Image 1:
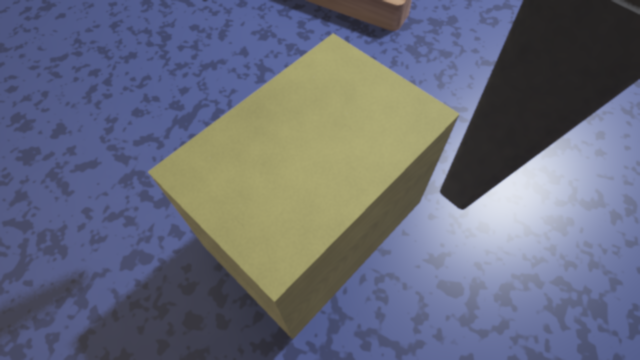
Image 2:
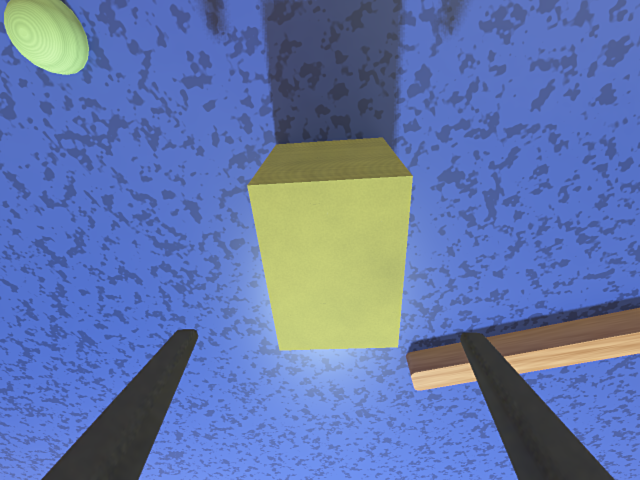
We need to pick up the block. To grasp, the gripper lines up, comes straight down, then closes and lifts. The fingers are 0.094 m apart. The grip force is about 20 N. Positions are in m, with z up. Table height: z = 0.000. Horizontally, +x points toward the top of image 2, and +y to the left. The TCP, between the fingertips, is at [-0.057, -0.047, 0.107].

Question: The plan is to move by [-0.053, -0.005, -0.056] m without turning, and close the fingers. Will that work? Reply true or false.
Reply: false

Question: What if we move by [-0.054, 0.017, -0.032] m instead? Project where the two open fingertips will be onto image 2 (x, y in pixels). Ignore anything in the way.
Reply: [209, 358] and [382, 361]

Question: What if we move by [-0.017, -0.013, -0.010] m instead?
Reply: [244, 345] and [473, 348]

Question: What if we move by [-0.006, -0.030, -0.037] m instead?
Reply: [292, 283] and [492, 285]

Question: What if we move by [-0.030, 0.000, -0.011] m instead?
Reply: [220, 361] and [435, 365]

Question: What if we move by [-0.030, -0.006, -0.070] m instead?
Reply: [259, 281] and [414, 282]

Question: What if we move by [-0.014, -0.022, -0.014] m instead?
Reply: [267, 331] and [492, 334]
